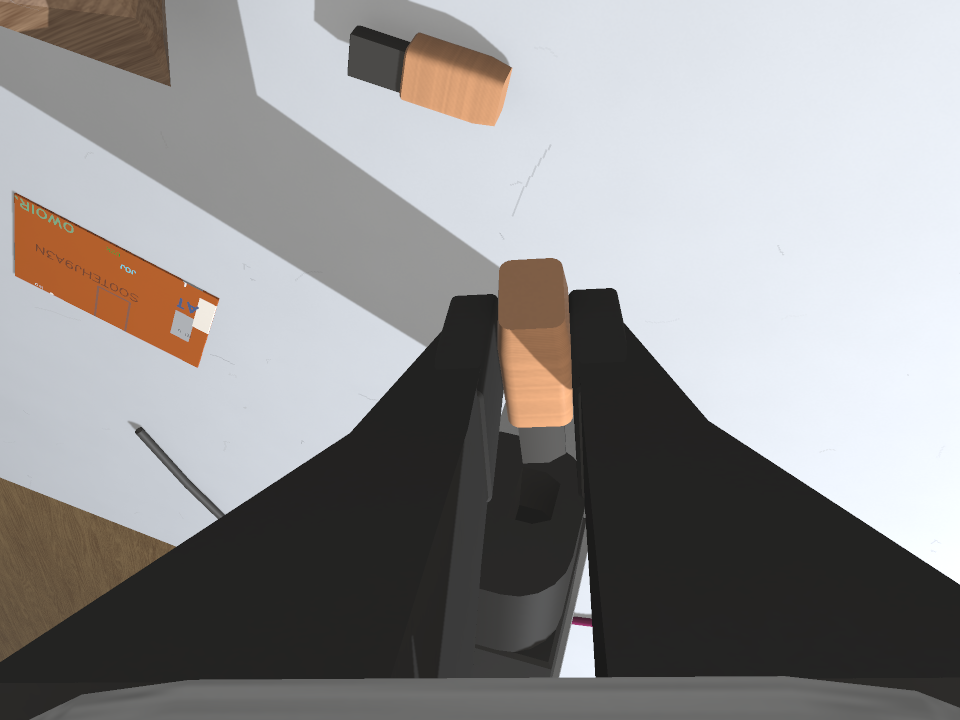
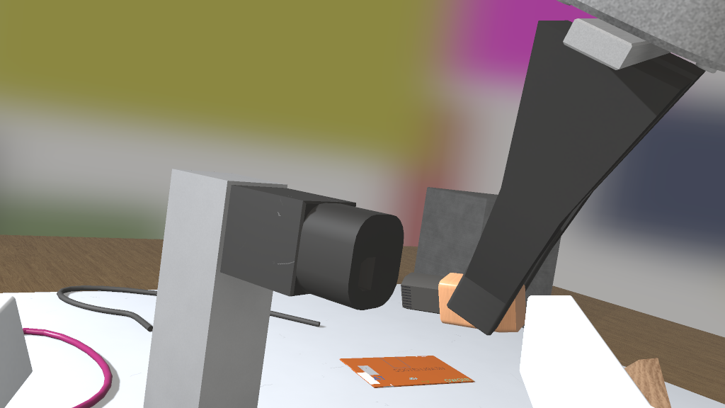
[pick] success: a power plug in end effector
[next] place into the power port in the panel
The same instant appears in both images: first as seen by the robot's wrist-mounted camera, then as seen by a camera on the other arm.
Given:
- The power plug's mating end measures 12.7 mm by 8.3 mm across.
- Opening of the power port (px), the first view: (535, 496)
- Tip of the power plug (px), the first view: (543, 435)

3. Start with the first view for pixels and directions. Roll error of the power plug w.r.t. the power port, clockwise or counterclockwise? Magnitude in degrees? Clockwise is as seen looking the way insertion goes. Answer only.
14 degrees counterclockwise
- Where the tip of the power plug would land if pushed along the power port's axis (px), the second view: (365, 279)
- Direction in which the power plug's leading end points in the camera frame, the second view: [-0.85, -0.05, 0.53]

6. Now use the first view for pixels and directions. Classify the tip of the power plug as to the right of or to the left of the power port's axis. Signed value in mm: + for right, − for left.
+0.3

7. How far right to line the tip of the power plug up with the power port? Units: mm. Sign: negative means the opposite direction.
-0.3
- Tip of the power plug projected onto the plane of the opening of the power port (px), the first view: (537, 488)
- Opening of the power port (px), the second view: (366, 274)
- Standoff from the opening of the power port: 19.3 mm

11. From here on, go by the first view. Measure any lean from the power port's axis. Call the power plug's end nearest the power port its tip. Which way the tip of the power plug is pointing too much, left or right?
It points too much to the right.

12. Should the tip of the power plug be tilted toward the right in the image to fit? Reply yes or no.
no

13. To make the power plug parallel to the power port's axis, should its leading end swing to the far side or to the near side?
Near side

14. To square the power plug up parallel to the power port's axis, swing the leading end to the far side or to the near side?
Near side

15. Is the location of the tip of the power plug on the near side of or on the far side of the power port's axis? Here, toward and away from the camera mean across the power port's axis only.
Far side
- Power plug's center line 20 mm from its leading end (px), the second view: (456, 299)
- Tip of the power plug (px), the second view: (406, 292)
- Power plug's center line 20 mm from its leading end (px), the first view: (538, 377)
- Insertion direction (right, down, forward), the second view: [-0.79, -0.16, 0.60]
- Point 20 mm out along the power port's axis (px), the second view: (409, 286)

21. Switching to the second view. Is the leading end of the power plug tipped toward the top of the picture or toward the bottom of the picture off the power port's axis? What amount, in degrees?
8 degrees down

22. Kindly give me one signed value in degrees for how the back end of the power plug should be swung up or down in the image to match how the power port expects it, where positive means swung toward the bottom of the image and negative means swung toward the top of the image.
+8°
